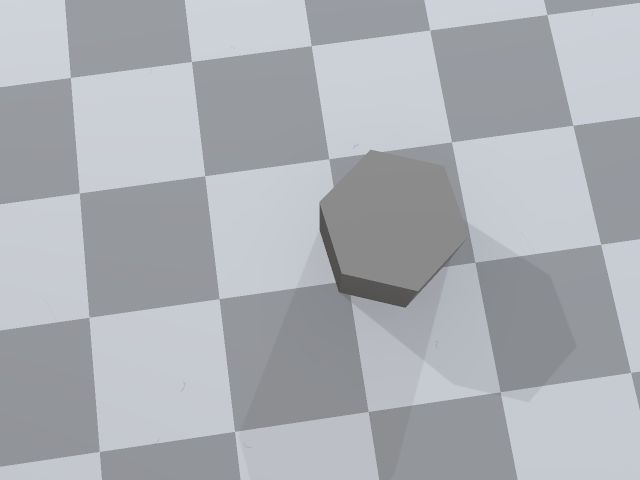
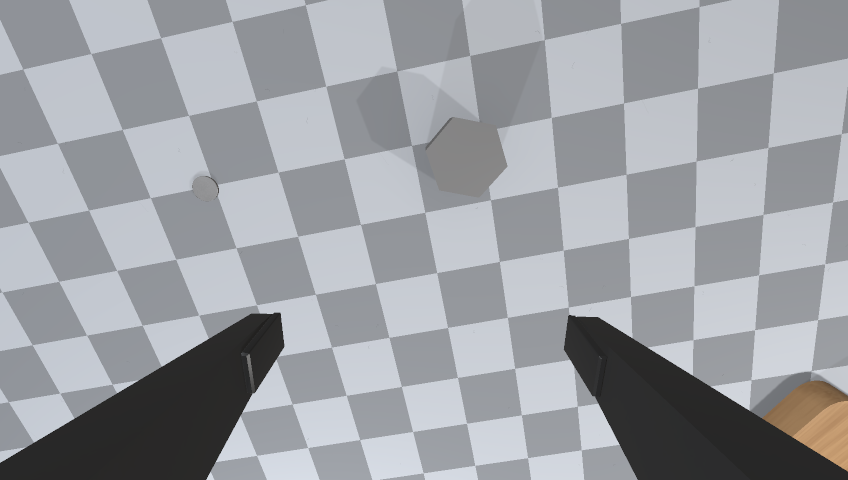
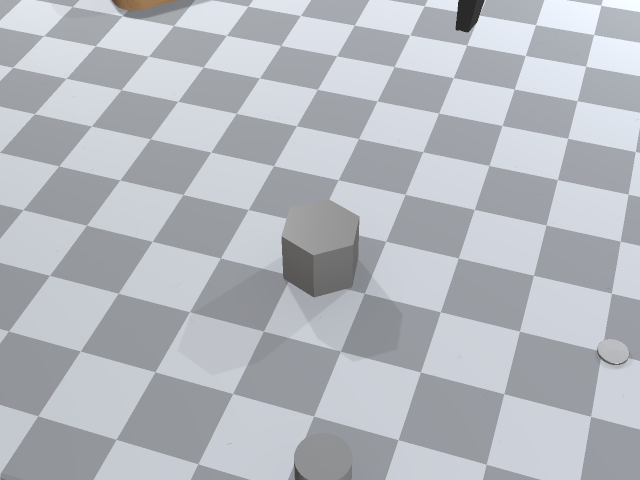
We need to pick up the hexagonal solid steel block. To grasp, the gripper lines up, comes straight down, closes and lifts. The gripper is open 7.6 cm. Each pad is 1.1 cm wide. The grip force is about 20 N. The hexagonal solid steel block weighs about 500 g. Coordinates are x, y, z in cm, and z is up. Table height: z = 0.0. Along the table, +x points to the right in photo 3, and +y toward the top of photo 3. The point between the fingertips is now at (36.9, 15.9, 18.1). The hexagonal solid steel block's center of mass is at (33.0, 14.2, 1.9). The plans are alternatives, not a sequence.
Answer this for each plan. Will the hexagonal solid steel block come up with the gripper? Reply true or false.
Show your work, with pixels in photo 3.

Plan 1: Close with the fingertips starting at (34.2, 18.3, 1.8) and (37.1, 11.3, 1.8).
Open fingertips: (338, 204) and (388, 281)
Their height above the table: 1.8 cm
Way in: clear.
The fingers overlap it by 1.9 cm from their tips.
They meet a corner or a slope.
That's too steep for friction to hold.
Answer: false

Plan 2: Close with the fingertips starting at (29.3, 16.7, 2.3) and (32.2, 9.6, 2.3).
Open fingertips: (263, 216) and (307, 297)
Their height above the table: 2.3 cm
Way in: clear.
The fingers overlap it by 1.4 cm from their tips.
They meet a corner or a slope.
That's too steep for friction to hold.
Answer: false

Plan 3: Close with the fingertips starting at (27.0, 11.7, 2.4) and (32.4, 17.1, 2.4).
Open fingertips: (222, 270) and (311, 210)
Their height above the table: 2.4 cm
Way in: clear.
The fingers overlap it by 1.4 cm from their tips.
They only catch its edge, so the first finger pushes it aside.
Answer: false
